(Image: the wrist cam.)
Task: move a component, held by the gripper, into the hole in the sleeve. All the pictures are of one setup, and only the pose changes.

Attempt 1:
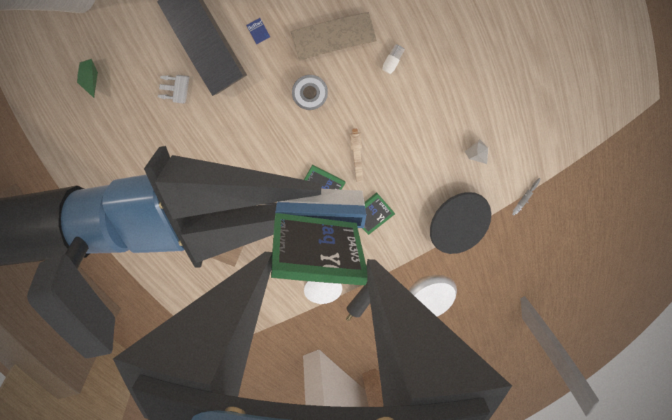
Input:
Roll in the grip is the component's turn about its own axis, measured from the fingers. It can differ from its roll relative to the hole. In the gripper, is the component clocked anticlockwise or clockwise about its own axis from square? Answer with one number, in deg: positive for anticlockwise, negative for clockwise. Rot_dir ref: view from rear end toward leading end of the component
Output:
-9.4

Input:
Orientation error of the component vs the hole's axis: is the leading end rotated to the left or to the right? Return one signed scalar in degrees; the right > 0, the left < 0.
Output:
-3.8

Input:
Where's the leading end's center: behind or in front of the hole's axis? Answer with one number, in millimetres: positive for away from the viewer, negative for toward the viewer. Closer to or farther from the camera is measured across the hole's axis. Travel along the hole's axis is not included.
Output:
0
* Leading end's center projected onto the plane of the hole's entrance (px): [316, 220]
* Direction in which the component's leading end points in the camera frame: [-0.10, -0.63, 0.77]

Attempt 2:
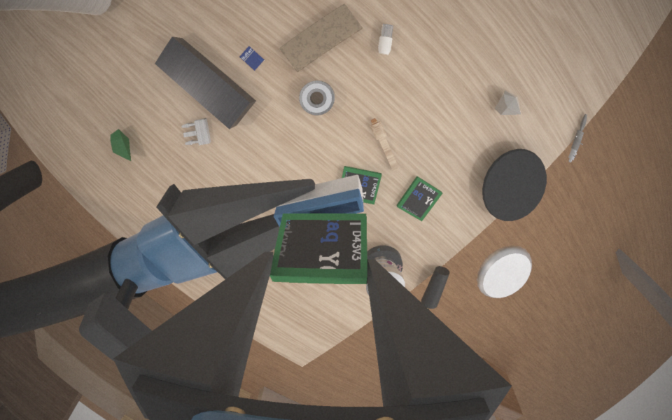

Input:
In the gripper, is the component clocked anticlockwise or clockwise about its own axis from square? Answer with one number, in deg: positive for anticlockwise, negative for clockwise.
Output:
+8.0

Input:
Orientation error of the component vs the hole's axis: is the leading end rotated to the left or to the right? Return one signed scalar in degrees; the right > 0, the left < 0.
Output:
+1.4

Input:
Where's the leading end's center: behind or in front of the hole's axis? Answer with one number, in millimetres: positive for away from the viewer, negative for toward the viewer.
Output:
-1
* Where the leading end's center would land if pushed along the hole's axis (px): [324, 212]
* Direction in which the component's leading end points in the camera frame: [0.05, -0.73, 0.68]
